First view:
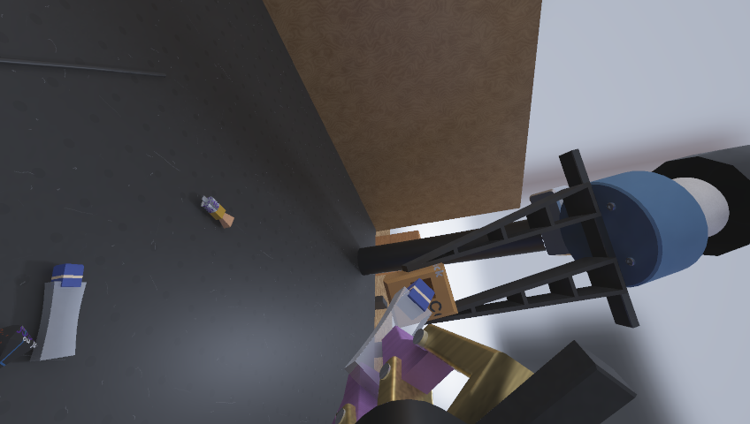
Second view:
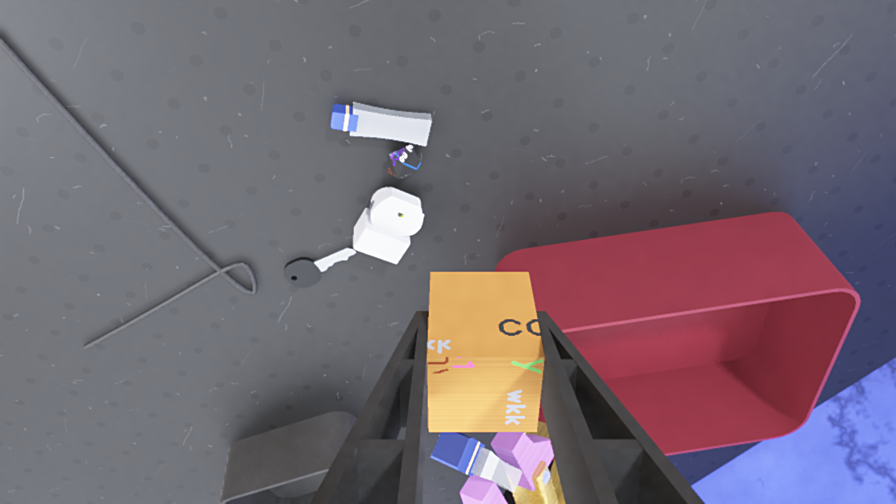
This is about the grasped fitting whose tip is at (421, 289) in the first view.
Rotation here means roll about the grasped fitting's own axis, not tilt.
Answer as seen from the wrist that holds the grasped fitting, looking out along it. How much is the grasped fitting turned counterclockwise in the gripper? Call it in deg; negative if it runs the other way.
-3

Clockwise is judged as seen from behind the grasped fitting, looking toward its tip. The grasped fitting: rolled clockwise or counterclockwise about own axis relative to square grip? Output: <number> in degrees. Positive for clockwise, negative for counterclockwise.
3

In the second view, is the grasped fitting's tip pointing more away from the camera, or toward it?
Toward
